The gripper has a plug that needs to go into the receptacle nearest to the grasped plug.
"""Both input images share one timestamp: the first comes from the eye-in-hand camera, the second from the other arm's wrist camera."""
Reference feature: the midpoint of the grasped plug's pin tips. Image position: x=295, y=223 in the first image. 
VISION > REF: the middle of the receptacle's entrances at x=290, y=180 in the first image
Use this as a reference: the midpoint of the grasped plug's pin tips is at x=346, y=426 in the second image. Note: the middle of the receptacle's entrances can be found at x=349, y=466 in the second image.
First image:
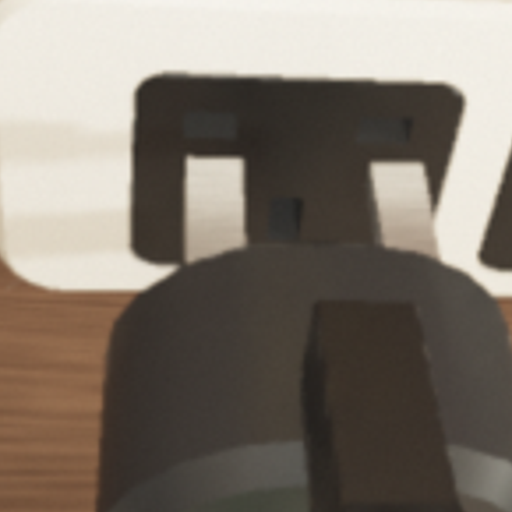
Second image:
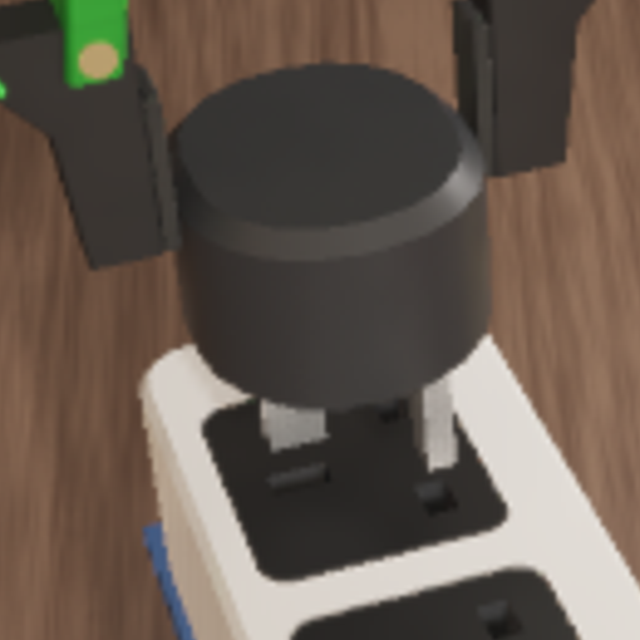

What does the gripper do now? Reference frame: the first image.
It's lined up and straight, so push it straight in.
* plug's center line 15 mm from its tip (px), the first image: x=304, y=318
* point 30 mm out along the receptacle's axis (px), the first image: x=308, y=372
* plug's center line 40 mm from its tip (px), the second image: x=322, y=185
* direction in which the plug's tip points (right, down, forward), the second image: [0.06, 0.76, 0.65]
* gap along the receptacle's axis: 0.0075 m
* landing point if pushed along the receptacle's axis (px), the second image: x=350, y=467
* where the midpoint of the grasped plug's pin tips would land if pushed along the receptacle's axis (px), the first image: x=291, y=180
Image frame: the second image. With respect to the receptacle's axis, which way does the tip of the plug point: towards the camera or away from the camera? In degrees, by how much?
0°
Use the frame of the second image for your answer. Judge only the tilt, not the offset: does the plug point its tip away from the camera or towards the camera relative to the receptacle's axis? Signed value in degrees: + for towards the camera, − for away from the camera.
0
